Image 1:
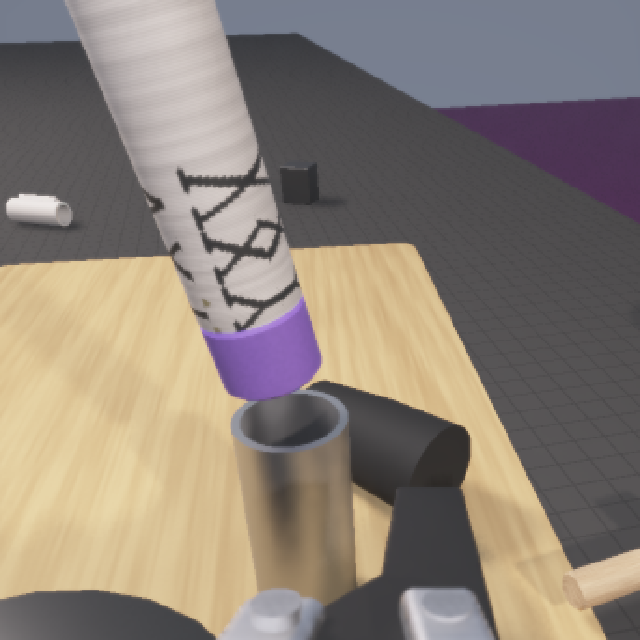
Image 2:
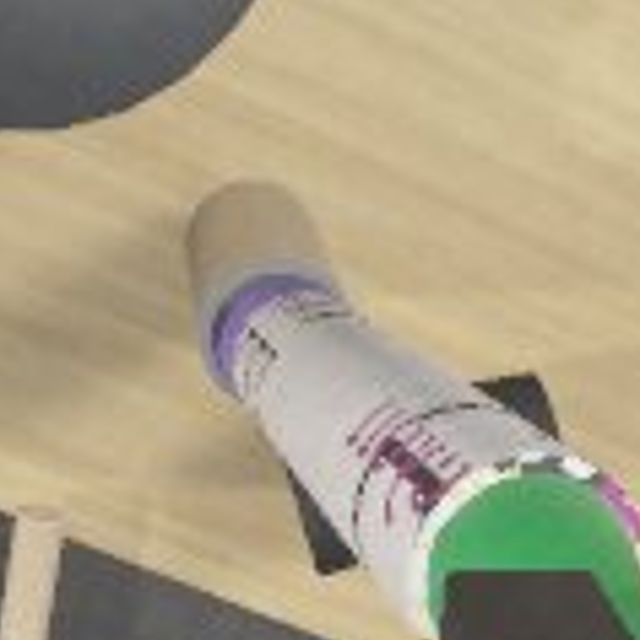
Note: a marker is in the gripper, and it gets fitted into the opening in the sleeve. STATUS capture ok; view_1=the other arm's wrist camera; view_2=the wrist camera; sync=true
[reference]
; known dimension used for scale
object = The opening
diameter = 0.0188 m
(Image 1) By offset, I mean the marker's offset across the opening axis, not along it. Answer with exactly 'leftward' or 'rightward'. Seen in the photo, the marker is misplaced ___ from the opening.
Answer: leftward
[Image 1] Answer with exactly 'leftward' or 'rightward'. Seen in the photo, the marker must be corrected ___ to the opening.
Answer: rightward
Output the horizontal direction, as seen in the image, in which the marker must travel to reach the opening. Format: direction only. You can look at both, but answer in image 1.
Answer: right
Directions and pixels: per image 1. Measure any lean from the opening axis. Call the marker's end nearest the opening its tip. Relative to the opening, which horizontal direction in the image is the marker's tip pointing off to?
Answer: Right
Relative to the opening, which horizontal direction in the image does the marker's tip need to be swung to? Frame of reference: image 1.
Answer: Left
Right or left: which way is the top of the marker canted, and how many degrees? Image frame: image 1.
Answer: Left, 11 degrees
